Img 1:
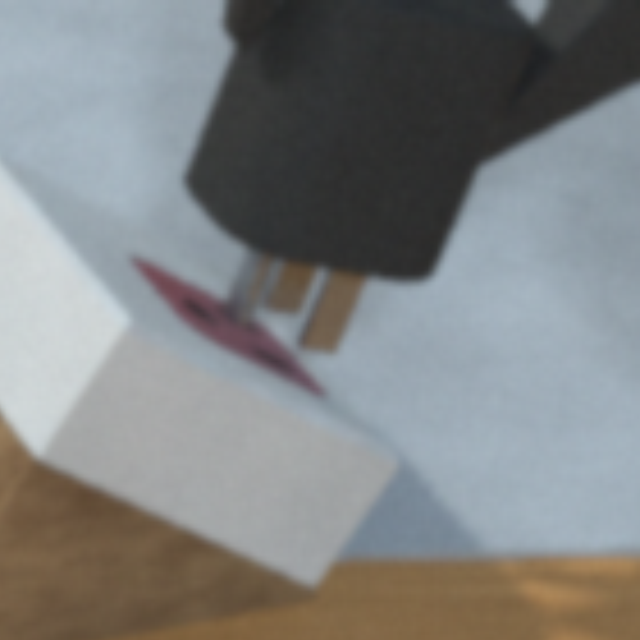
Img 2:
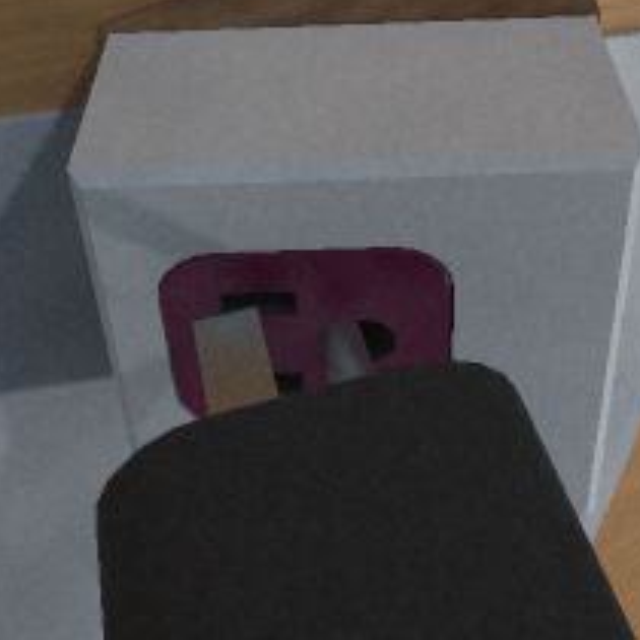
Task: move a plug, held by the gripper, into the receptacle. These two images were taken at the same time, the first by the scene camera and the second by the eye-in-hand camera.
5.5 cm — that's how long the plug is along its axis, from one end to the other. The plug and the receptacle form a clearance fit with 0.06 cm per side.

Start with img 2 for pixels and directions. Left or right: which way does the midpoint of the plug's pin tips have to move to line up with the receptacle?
right

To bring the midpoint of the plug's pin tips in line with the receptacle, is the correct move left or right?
right

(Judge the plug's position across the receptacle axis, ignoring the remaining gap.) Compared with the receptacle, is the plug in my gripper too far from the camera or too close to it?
It's too close to the camera.

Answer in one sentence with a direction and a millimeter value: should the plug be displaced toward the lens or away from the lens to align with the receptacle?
It should be displaced 4 mm away from the lens.

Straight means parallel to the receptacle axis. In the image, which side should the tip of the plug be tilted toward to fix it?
Right
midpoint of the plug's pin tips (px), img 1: [268, 326]
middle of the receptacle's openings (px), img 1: [229, 326]
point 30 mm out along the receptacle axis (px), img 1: [343, 157]
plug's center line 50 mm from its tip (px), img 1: [395, 12]
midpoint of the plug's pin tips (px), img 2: [280, 346]
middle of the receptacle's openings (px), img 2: [309, 344]
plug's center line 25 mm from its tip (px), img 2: [345, 595]
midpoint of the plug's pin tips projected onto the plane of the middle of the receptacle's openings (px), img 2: [281, 316]
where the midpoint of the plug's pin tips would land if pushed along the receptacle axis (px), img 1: [254, 347]
